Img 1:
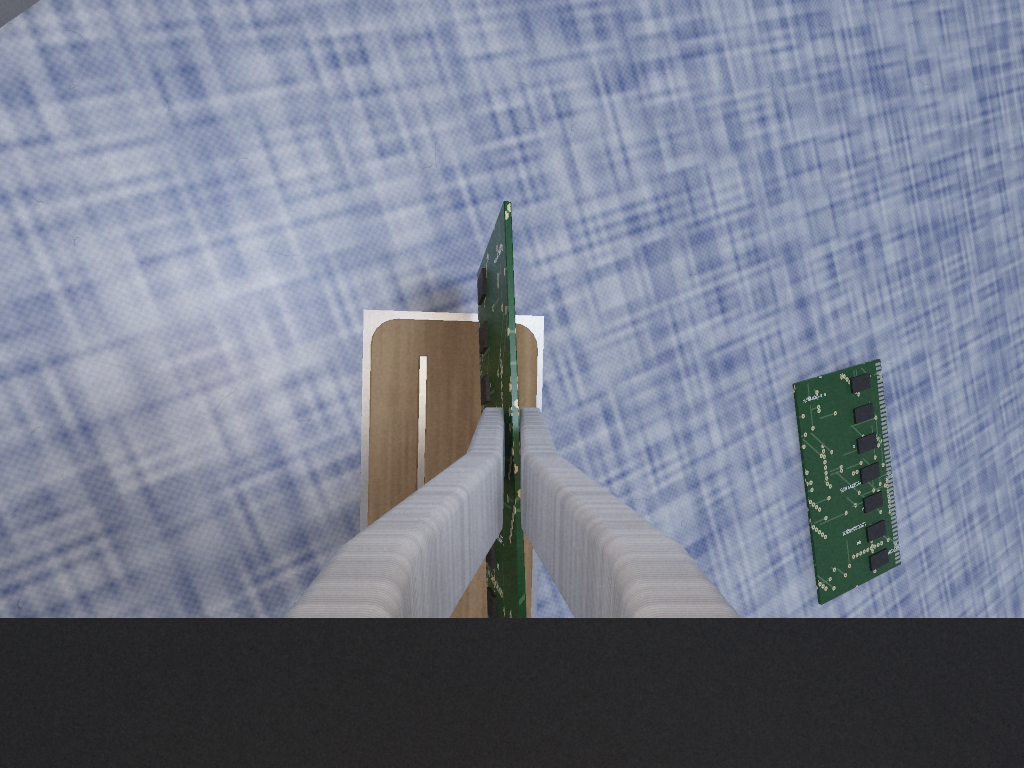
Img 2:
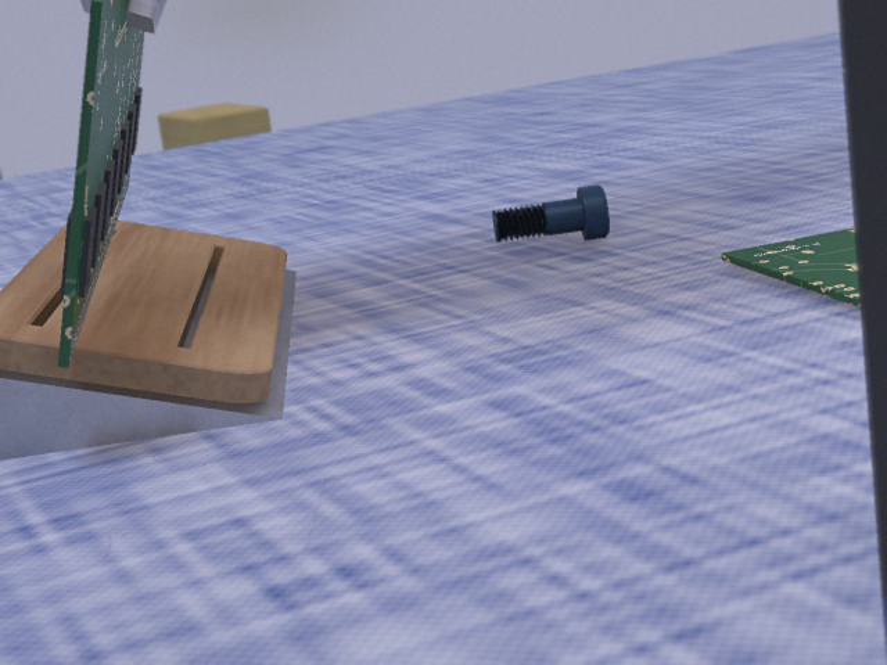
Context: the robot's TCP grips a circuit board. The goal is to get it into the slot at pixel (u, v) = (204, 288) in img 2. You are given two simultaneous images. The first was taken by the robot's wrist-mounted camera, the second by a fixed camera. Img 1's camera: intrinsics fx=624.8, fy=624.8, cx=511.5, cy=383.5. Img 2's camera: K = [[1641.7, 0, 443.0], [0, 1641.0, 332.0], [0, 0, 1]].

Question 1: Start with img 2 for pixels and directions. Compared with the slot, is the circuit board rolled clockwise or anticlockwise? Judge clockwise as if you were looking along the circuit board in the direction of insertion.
Anticlockwise
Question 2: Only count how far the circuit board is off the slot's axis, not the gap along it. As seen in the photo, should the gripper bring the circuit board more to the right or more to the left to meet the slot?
It should bring it more to the right.
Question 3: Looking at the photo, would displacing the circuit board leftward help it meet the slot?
No
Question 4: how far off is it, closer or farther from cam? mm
closer, 24.1 mm
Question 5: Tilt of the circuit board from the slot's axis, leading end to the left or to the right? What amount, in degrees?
Right, 1°
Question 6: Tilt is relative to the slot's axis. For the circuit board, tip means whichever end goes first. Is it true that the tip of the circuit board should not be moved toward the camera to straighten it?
No
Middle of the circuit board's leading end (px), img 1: [484, 442]
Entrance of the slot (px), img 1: [419, 524]
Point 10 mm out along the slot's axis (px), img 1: [419, 533]
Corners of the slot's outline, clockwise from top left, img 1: [419, 363], [426, 364], [420, 682], [413, 683]
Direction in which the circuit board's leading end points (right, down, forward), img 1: [-0.16, 0.10, 0.98]
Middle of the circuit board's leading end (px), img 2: [98, 262]
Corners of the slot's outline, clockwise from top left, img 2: [215, 246], [224, 247], [189, 344], [177, 343]
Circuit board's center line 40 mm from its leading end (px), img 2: [120, 43]
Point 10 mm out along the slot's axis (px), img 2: [211, 238]
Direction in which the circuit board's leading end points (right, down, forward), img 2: [-0.16, 0.93, 0.34]
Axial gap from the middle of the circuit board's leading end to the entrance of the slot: 7.0 mm
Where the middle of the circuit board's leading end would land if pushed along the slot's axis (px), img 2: [94, 300]
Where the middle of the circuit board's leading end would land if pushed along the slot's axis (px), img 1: [482, 439]
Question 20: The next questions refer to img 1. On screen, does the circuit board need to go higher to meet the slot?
No
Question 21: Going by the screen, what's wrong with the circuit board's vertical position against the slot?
It's high
